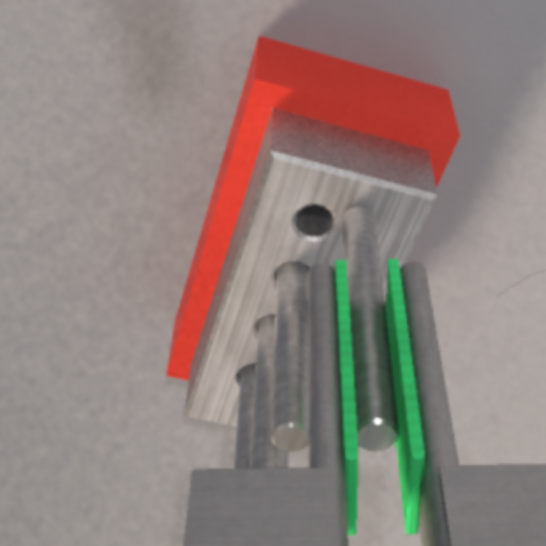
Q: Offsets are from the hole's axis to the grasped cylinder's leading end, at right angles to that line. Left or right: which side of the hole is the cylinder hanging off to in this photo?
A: right

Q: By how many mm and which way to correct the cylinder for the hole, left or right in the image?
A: 6.3 mm left

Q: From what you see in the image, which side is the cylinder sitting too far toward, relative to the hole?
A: The right
